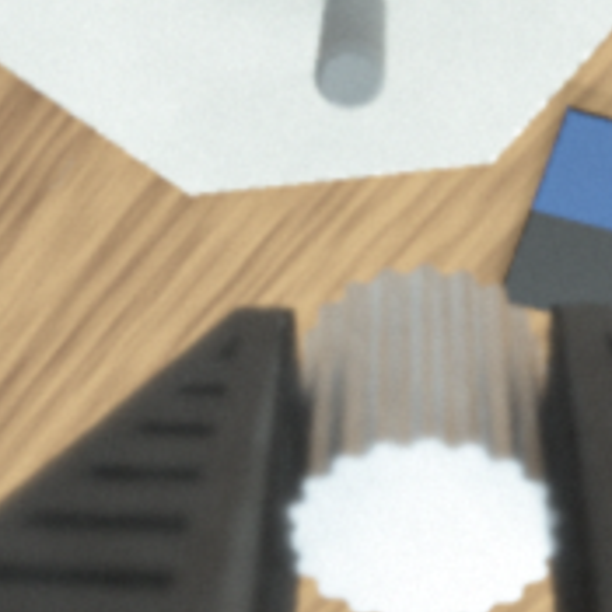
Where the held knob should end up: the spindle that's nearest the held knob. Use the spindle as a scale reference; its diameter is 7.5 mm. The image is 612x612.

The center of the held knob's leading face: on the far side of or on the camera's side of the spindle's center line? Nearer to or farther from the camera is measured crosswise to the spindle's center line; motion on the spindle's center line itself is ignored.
Far side
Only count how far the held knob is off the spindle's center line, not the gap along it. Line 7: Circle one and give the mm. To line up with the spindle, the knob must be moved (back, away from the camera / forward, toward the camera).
Forward, toward the camera, 3.0 mm
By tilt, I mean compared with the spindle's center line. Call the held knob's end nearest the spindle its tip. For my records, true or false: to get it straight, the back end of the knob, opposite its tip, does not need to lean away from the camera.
True
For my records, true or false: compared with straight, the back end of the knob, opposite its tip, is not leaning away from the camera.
False
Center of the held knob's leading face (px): [421, 359]
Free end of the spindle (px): [349, 80]
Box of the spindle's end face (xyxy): [321, 54, 377, 105]
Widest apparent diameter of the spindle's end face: 56 px
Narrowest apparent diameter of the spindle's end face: 51 px
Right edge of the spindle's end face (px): [377, 80]
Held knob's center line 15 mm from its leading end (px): [422, 506]
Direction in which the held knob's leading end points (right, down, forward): [-0.01, -0.54, 0.84]
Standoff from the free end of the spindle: 47.0 mm
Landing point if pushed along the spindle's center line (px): [413, 108]
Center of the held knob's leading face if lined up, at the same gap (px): [331, 323]
